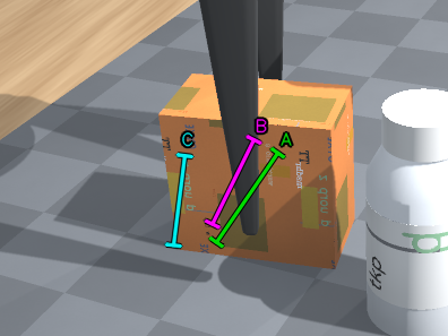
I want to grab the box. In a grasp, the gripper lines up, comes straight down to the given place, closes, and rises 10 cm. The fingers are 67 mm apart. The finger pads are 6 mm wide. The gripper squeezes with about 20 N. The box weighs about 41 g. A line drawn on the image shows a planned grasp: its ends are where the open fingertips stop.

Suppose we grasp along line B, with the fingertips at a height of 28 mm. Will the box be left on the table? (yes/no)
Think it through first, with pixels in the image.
Open fingertips: (212, 224) and (253, 139)
Way in: clear.
The fingers overlap it by 37 mm from their tips.
Width at the pads: 37 mm
Once gripped, the pads press on it head-on.
Weight: about 41 g
Center of mass: (262, 169), 12 mm horizontally from the middle of where it's gripped
The pads can hold that.
Answer: no
